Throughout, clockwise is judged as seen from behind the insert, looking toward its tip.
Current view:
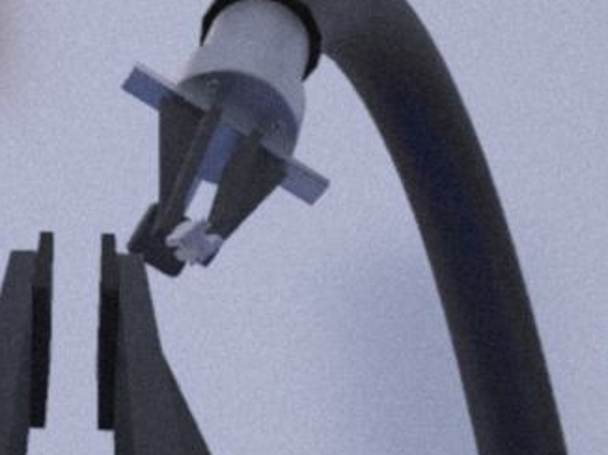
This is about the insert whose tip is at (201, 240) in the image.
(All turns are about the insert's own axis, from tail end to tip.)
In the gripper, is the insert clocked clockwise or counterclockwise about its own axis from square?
Counterclockwise
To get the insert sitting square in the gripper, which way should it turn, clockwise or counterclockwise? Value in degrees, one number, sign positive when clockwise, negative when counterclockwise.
19
